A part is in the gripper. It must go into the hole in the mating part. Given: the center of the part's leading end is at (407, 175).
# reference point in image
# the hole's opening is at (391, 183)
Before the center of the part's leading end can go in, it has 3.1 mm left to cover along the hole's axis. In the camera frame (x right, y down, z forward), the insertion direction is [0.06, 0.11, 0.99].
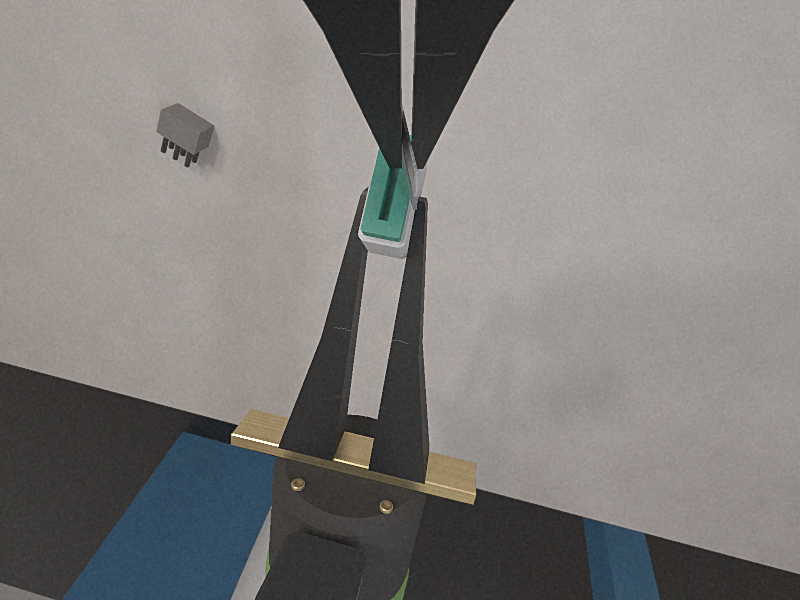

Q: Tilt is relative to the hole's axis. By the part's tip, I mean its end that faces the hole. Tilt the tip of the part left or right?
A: Right
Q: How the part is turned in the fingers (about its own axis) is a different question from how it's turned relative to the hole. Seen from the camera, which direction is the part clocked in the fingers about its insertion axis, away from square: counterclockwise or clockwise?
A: counterclockwise
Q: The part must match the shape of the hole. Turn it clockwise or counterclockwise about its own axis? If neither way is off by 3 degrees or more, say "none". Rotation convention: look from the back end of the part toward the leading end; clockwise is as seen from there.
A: Clockwise
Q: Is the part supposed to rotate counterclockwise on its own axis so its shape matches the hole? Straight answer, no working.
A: No
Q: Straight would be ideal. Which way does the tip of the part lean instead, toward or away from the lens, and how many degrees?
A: Toward the lens, 2°
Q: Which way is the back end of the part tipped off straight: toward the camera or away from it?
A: The back end is tipped away from the camera.
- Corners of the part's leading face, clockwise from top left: (397, 143), (401, 142), (416, 209), (412, 210)
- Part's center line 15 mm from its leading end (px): (406, 150)
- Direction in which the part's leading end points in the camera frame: [0.02, 0.15, 0.99]
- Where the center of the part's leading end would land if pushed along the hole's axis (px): (407, 179)
